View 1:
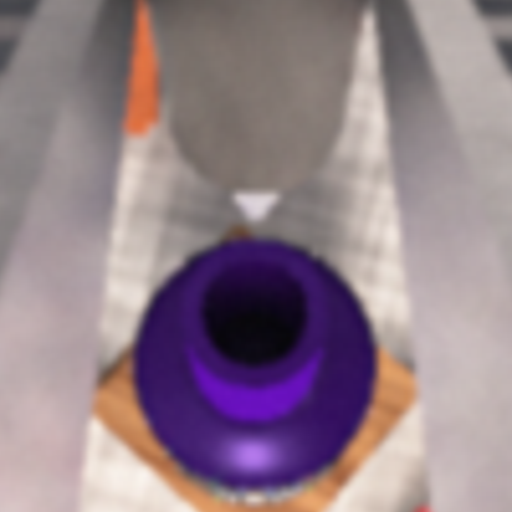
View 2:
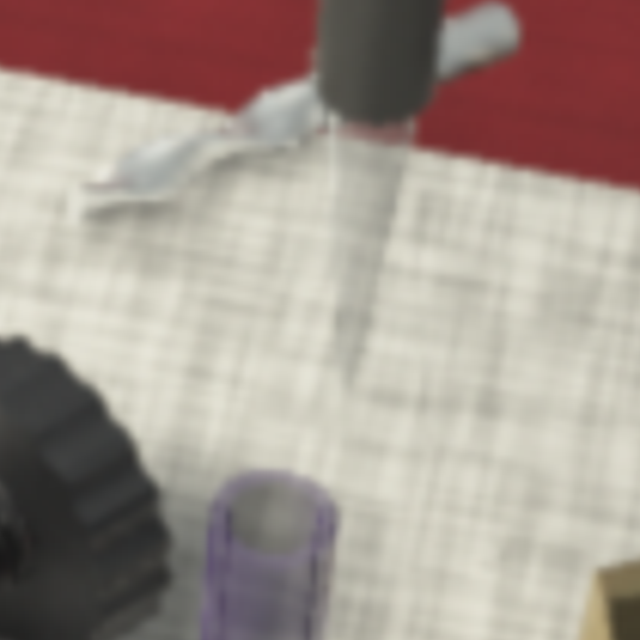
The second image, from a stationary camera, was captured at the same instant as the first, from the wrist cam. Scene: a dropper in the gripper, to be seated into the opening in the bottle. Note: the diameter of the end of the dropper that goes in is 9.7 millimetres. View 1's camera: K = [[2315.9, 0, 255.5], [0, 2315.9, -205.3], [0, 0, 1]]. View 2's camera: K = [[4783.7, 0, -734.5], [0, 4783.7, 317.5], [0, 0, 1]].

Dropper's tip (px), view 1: (256, 208)
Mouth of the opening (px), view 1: (254, 312)
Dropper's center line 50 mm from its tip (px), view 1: (256, 104)
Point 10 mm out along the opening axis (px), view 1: (254, 301)
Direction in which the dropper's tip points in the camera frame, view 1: [0.00, 0.32, 0.95]
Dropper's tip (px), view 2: (346, 381)
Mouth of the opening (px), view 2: (274, 518)
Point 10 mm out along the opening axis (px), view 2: (278, 465)
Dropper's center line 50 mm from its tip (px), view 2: (375, 79)
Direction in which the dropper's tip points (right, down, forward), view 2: [0.11, 0.64, 0.76]
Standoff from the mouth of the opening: 25.2 mm
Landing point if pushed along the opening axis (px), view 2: (331, 517)
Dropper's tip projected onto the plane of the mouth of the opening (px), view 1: (256, 246)
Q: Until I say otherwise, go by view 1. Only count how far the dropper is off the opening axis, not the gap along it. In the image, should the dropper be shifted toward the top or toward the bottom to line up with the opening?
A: Toward the bottom
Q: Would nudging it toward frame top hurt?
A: Yes
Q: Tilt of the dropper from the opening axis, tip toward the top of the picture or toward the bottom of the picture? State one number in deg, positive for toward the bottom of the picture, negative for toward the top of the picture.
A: 0
